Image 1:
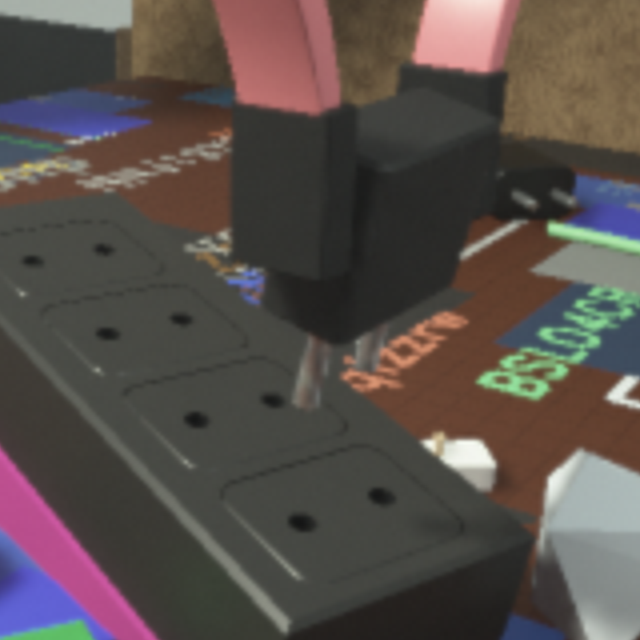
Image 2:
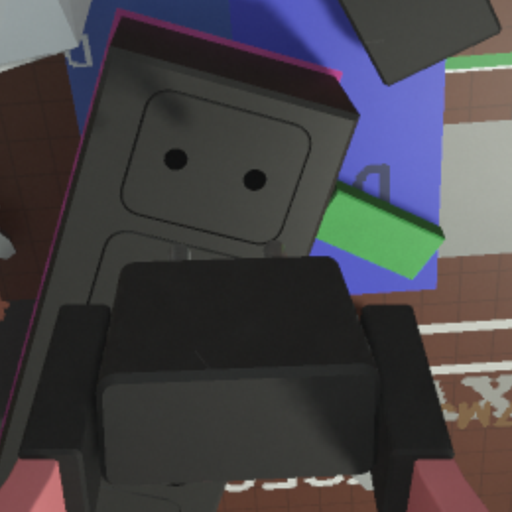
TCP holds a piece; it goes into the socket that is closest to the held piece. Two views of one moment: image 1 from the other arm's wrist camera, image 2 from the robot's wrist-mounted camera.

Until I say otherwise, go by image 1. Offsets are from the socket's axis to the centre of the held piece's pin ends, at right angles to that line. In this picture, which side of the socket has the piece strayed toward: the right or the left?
It has strayed toward the left.

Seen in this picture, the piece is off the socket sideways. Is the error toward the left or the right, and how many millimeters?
Toward the left, 6.2 mm

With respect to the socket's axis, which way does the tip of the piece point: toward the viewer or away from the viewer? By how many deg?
away, 1°

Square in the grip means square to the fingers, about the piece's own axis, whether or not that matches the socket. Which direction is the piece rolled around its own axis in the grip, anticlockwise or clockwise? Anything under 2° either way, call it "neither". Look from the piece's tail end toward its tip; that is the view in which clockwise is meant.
neither

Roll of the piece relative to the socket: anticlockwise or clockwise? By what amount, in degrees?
anticlockwise, 18°

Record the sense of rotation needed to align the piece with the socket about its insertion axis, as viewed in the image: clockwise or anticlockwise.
clockwise

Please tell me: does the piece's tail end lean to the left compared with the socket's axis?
no

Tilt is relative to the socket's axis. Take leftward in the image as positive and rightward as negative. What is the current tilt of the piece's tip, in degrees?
2°

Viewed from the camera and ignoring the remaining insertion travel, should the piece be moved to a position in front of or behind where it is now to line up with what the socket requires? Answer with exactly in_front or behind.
in_front

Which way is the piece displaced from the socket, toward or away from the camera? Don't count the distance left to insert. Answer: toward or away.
away

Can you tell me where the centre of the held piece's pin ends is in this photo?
[335, 386]

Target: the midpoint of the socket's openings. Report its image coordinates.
[343, 509]

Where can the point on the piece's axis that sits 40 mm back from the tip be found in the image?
[390, 179]

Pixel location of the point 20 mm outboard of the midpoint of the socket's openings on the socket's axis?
[363, 420]

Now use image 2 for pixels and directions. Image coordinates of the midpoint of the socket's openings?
[215, 169]

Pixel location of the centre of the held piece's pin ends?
[226, 250]

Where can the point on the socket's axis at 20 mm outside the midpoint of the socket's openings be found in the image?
[219, 210]

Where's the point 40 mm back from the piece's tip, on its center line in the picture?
[236, 382]

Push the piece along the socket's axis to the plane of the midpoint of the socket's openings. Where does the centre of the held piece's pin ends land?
[221, 195]

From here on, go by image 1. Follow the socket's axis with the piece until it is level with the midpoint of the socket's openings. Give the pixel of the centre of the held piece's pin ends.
[311, 496]
